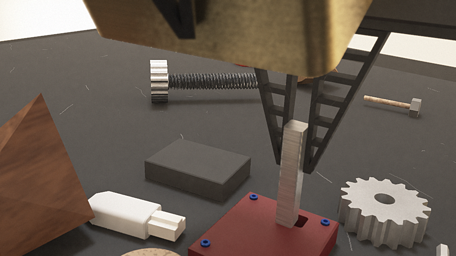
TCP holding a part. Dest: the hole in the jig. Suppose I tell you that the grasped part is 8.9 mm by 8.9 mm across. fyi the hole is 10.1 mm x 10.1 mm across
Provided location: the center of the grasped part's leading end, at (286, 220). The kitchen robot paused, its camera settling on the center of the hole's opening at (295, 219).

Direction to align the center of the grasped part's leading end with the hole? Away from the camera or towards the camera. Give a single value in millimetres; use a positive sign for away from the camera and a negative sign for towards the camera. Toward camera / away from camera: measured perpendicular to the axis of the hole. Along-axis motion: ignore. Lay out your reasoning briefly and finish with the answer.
Tip at (286, 220), hole at (295, 219)
Gap along the axis ≈ 0.6 mm
Pushed straight in, it lands at (286, 221)
Its miss has a component of 3.0 px towards the camera
Scale that way ≈ 1.18 px/mm
Offset = 3.0 / 1.18 = 2.5 mm
Answer: 2.5

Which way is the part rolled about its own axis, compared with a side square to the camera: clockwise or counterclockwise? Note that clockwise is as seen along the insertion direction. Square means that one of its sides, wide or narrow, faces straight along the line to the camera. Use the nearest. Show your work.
Across its tip, its midline runs from (278, 217) to (294, 223)
Square to the camera, that would run from (277, 218) to (295, 221)
So it's rolled about 20° clockwise
Answer: Clockwise

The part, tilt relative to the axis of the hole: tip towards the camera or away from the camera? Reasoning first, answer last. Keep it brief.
Tip at (286, 220)
50 mm back along its center line: (296, 130)
If it were straight, that would be at (297, 126)
The difference has a component of 3.8 px towards the camera
At about 0.88 px/mm, that's 3.8 / 0.88 = 4.3 mm
Its back end leans asin(4.3 / 50) = 5° that way, so its tip points away from the camera
Answer: Away
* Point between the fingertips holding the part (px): (294, 167)
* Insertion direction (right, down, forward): [-0.04, 0.92, 0.40]
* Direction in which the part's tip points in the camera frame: [-0.02, 0.88, 0.47]
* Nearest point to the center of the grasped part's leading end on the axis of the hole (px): (296, 218)
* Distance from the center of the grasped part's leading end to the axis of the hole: 5.1 mm
